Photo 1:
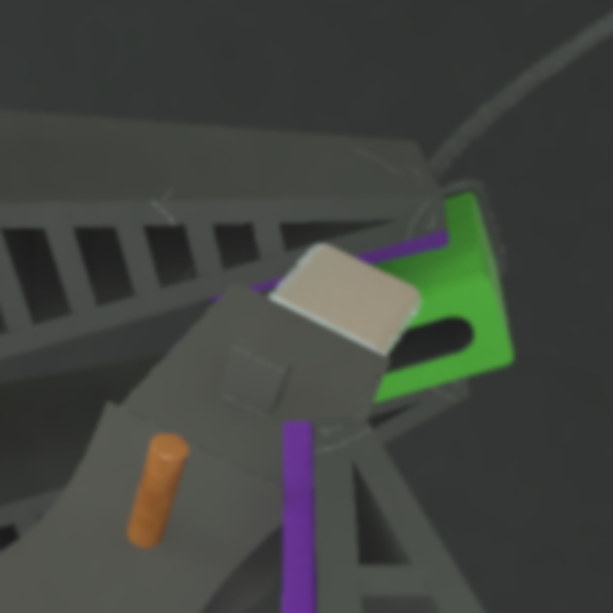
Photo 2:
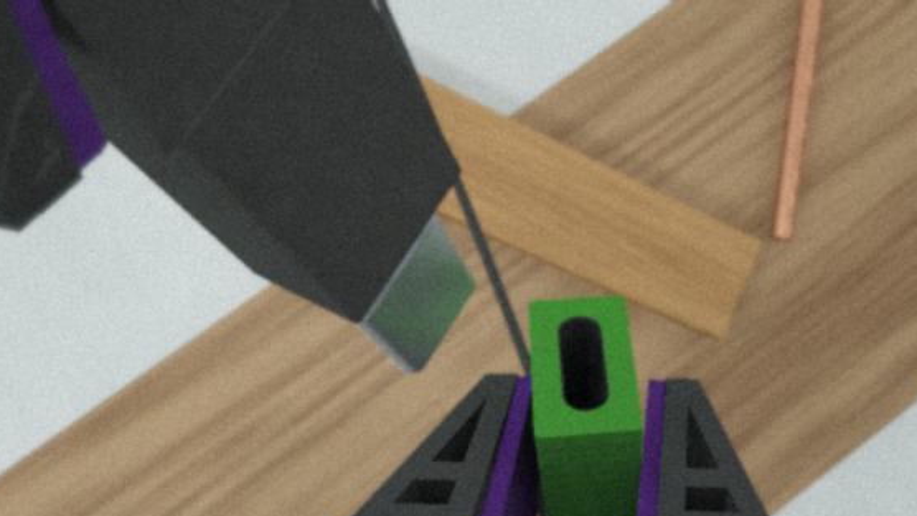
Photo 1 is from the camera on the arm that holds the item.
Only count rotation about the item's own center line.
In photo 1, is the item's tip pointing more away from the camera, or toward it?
Away

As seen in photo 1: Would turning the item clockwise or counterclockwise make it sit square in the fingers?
Counterclockwise

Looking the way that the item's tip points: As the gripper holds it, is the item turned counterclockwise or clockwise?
Clockwise
